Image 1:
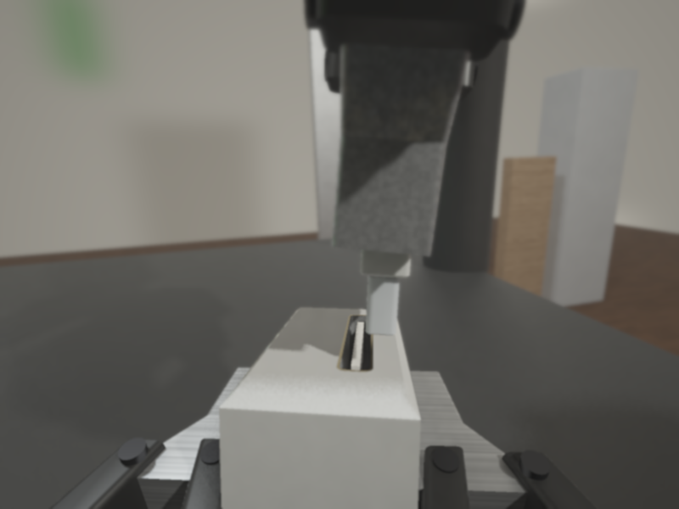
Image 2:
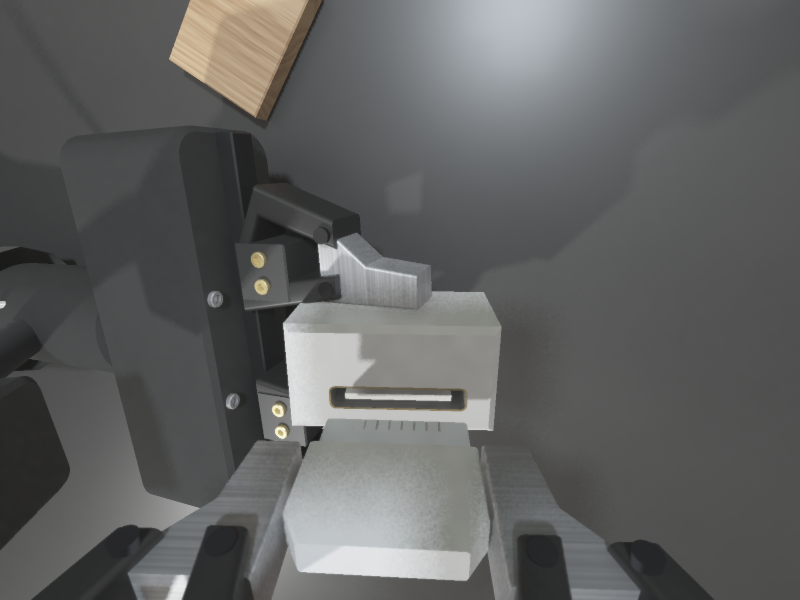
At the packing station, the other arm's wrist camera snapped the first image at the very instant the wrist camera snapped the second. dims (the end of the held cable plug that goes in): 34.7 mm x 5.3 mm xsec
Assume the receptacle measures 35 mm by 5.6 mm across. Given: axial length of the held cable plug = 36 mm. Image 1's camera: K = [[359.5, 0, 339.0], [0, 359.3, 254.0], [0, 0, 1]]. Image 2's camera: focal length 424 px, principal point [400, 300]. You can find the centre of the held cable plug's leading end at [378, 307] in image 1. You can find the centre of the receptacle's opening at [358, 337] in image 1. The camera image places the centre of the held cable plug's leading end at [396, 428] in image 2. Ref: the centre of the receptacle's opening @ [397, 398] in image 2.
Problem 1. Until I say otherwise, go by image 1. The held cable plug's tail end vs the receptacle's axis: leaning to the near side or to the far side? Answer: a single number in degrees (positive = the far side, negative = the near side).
-1
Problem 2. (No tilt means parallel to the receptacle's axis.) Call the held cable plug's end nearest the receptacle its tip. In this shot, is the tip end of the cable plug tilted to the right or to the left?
It's tilted to the left.
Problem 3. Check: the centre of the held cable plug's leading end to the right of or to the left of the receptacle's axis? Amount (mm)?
4.3 mm right
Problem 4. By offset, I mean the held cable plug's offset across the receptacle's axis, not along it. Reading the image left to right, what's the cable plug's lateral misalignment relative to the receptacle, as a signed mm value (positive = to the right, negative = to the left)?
+4.3 mm
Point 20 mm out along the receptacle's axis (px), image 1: [360, 248]
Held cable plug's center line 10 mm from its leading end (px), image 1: [381, 263]
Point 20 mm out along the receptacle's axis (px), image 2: [393, 447]
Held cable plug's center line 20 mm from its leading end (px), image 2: [389, 490]
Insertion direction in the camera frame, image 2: [0.04, -0.30, 0.95]
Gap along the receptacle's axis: 6.9 mm
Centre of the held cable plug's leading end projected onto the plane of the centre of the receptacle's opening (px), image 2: [397, 413]
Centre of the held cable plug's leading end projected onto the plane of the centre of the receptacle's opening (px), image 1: [377, 337]
